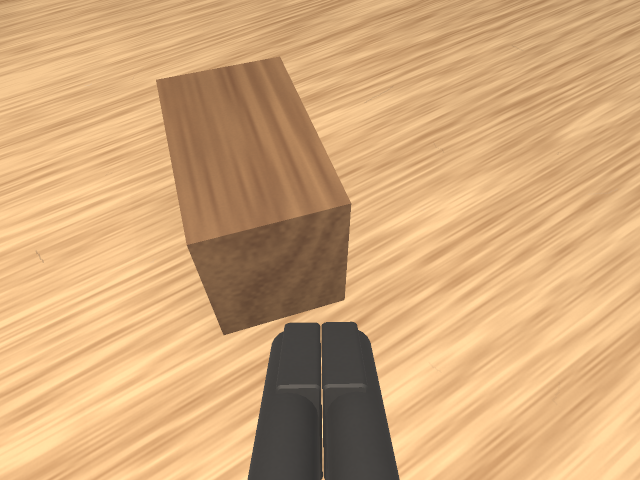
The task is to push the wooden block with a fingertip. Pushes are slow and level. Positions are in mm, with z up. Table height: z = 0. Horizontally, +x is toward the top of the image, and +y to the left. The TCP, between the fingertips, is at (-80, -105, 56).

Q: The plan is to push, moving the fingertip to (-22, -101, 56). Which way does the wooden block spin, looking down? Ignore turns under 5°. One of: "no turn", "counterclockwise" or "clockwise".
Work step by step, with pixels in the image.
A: The push goes from (321, 363) to (309, 198).
In the image, it goes mostly up.
The center of mass is at (252, 192). Projected to the push's height, it's at (243, 146).
The push's line passes right of the center of mass.
Pushing up, right of the center of mass, turns it counterclockwise.
Answer: counterclockwise
